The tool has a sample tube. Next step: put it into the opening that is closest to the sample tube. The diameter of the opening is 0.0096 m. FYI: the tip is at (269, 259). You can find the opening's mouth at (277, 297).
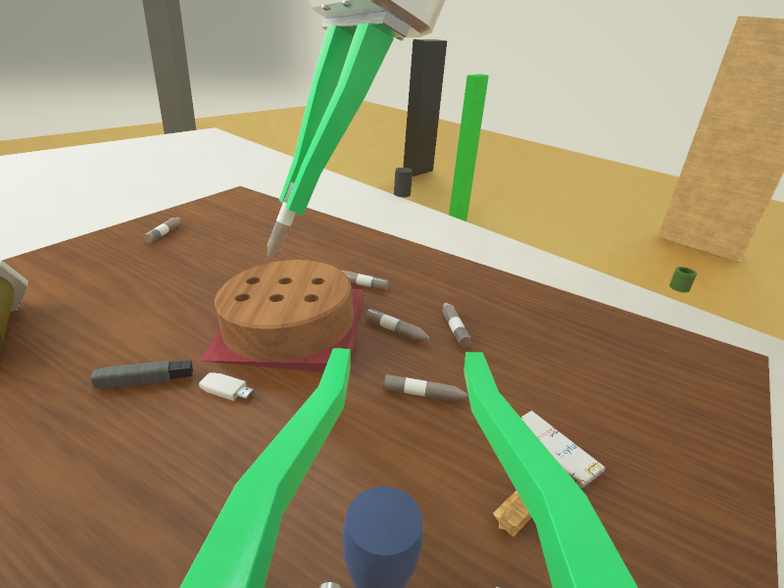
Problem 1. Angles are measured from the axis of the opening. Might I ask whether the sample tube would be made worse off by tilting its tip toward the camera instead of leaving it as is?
Yes

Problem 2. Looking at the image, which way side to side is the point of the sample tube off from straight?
Left

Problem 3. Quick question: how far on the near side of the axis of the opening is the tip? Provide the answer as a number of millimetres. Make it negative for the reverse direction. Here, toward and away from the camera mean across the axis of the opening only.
-0.8
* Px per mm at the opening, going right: 1.6
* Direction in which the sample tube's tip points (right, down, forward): [-0.40, 0.88, 0.24]
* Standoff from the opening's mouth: 27.7 mm
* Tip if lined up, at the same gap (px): (270, 259)
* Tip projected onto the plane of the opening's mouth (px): (276, 297)
